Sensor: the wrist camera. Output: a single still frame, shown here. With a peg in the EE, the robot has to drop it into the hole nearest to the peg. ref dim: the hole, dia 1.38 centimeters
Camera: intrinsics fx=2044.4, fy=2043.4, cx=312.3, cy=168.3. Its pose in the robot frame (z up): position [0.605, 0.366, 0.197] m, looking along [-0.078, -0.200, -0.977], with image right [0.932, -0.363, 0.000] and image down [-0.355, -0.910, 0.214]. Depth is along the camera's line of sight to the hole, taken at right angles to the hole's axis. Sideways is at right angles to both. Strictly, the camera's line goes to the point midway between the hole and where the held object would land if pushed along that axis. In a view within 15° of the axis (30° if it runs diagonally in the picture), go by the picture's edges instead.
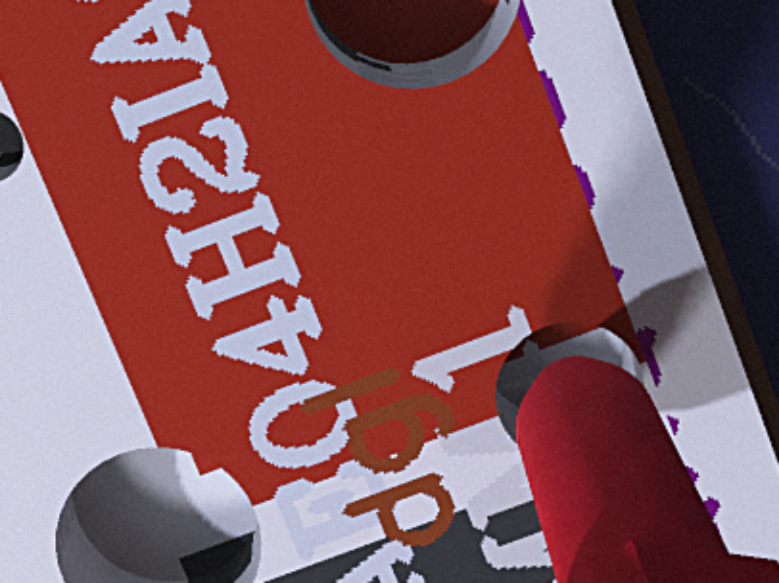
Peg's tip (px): (575, 400)
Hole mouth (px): (570, 393)
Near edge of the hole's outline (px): (544, 326)
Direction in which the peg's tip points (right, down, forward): [0.00, -0.21, 0.98]
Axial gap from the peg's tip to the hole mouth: 4.0 mm
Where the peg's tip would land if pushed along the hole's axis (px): (570, 385)
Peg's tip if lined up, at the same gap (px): (575, 407)
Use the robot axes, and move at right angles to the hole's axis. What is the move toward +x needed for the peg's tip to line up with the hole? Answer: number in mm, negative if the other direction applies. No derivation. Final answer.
-0.3
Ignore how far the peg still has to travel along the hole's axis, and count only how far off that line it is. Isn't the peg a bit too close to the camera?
Yes
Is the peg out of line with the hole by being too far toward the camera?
Yes
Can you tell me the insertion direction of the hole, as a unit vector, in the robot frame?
[0.00, 0.00, -1.00]
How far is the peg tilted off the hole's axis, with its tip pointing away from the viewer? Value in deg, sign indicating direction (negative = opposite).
0
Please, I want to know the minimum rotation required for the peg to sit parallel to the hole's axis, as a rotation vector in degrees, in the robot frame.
[0, 0, 0]
